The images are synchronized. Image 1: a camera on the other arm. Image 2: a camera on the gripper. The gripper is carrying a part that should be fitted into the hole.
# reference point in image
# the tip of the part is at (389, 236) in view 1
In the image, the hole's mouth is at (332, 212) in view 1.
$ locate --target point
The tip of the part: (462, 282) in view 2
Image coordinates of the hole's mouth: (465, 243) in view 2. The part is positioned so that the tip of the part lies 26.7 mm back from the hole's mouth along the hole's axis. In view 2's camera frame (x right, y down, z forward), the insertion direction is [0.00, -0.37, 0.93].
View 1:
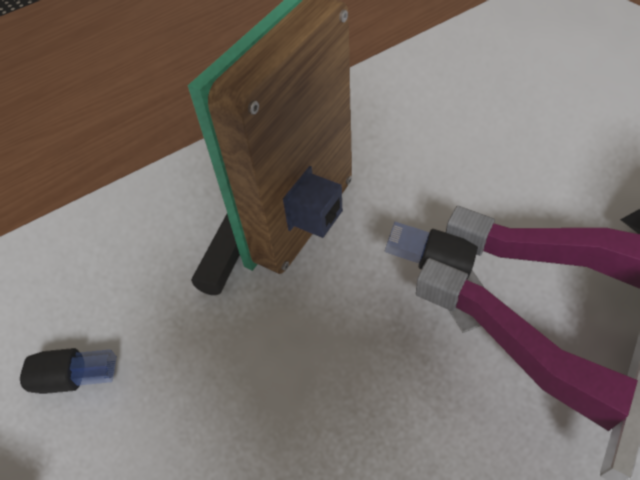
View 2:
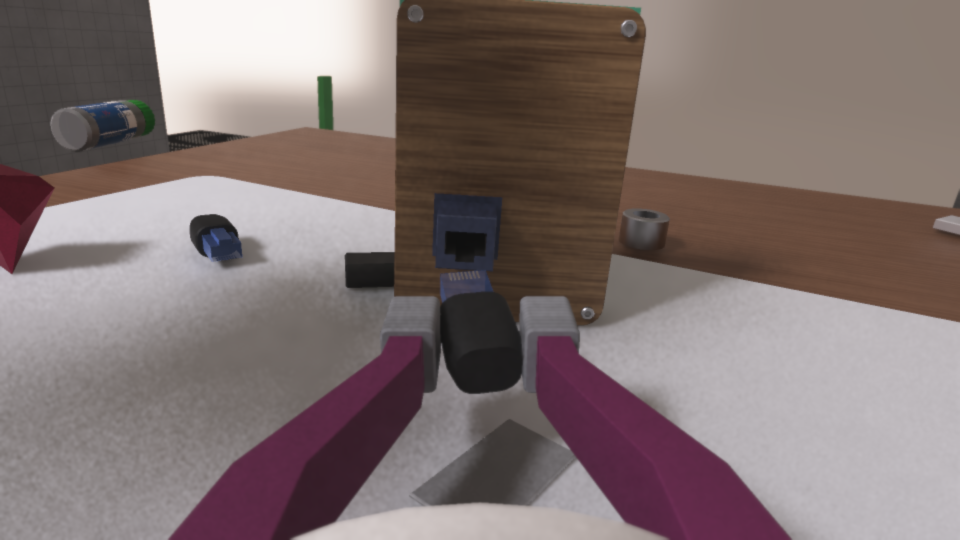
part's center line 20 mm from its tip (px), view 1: (436, 252)
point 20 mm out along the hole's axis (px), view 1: (374, 228)
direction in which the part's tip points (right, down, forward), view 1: [-0.94, -0.32, 0.12]
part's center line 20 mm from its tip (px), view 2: (476, 328)
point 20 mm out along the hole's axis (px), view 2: (463, 268)
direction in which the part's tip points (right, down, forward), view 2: [-0.18, -0.51, 0.84]
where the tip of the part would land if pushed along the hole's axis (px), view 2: (465, 247)
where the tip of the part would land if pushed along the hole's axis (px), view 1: (332, 213)
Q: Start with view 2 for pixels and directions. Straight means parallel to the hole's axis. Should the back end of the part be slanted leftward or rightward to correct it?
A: It should be slanted leftward.
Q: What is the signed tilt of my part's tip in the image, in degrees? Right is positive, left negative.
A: -11.2°
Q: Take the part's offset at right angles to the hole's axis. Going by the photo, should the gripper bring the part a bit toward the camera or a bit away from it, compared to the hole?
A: A bit toward the camera, 1.2 mm.
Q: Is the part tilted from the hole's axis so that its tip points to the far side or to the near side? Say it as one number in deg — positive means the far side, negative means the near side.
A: -8.9
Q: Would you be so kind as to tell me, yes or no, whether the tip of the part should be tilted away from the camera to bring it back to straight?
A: Yes
